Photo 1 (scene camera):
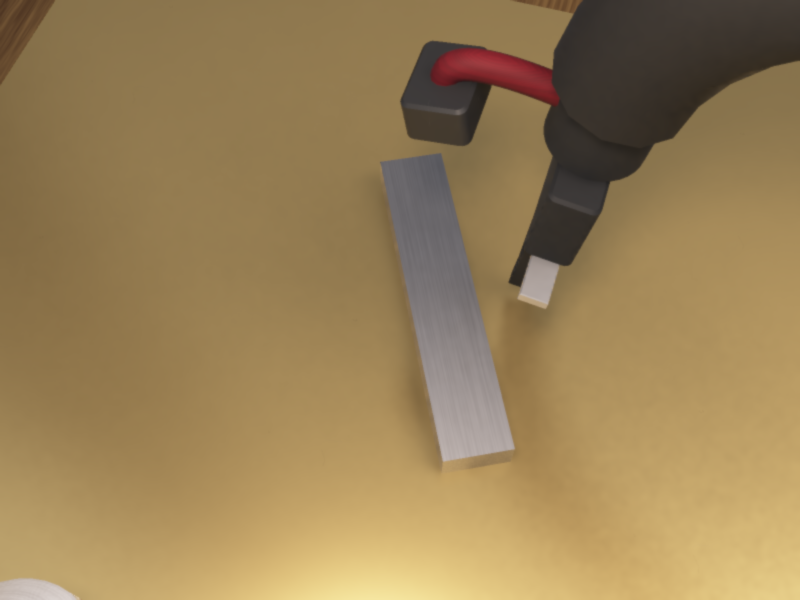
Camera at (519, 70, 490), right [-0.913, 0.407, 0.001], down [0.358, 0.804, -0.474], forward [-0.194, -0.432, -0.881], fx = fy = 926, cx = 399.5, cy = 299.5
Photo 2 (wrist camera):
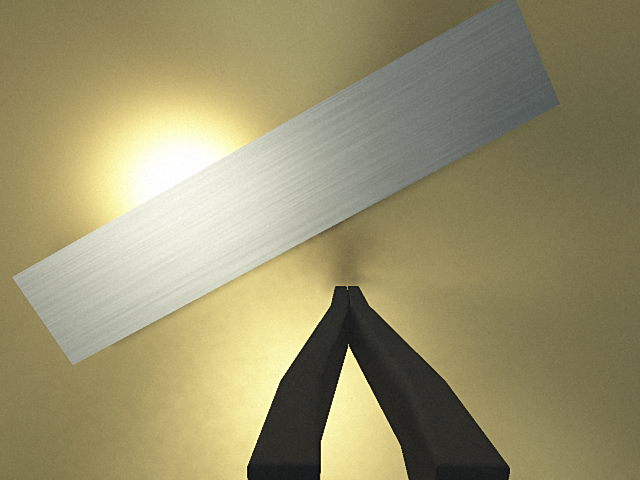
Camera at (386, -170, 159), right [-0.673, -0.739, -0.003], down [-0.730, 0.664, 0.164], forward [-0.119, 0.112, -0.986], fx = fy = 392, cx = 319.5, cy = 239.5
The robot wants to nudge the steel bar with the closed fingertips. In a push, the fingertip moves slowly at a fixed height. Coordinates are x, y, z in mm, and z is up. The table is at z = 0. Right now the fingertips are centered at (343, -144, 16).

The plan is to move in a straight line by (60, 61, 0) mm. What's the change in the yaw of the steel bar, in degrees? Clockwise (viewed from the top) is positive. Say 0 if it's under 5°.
10

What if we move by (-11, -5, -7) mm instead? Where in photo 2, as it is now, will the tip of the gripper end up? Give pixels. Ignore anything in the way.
(372, 311)

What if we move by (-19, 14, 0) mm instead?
(352, 363)

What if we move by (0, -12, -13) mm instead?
(365, 277)

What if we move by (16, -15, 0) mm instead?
(348, 249)
